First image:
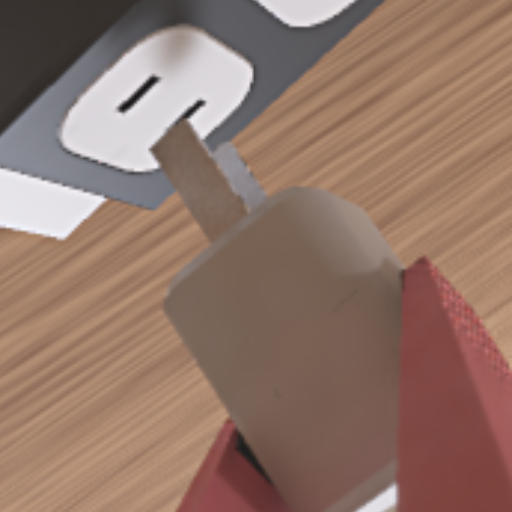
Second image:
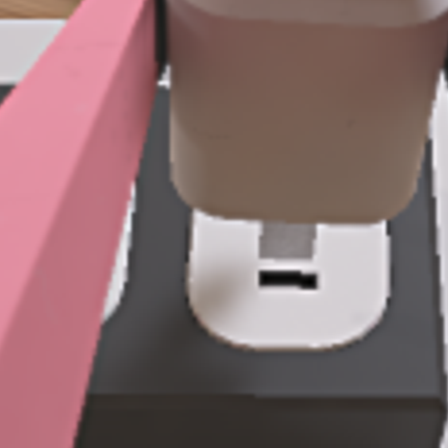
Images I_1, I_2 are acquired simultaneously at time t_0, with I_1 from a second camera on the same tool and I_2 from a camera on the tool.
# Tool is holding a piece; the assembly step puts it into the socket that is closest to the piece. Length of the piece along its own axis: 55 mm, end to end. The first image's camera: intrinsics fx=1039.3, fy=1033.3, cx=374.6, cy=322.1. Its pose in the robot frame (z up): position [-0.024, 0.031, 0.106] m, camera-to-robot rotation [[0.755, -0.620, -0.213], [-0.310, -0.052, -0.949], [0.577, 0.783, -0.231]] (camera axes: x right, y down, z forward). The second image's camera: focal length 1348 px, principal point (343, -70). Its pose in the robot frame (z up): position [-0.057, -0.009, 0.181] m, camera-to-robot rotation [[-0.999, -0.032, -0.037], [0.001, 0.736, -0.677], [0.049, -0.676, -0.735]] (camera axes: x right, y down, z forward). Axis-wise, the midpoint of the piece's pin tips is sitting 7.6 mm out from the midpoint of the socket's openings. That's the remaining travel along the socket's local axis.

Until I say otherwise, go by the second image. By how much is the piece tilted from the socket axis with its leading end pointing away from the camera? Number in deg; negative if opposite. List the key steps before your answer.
If it were straight, the piece would be seen about 31° from end-on
It's seen about 31° from end-on
Its tail end leans 31 - 31 = 0°
Answer: 0

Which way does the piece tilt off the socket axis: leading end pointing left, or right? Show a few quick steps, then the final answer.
Leading end at (287, 208)
30 mm back along its center line: (302, 54)
If it were straight, that would be at (293, 54)
The difference has a component of 9.2 px right
At about 9.74 px/mm, that's 9.2 / 9.74 = 0.9 mm
Its tail end leans asin(0.9 / 30) = 2° that way, so its leading end points left
Answer: Left

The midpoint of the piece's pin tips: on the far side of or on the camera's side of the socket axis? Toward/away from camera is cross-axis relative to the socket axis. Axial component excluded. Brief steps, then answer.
The second image: leading end at (287, 208), socket at (289, 233)
The first image: leading end at (190, 143), socket at (162, 106)
Let g be the gap along the axis, d the offset away from the second image's camera, and s the offset to the right in the second image
s ≈ -0.3 mm
In the second image it looks 2.9 mm out along the axis: 0.5 g + 0.87 d = 2.9
In the first image it looks 6.1 mm out along the axis: 0.87 g + 0.48 d + 0.13 s = 6.1
Solving: g = 7.6 mm, d = -1.1 mm
Answer: Camera's side
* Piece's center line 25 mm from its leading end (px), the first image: (289, 289)
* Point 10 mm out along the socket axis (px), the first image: (202, 159)
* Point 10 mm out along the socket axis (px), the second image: (290, 189)
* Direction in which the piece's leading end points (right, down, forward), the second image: [-0.08, 0.68, 0.73]
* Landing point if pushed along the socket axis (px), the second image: (286, 240)
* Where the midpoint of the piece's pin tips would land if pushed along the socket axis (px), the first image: (160, 102)
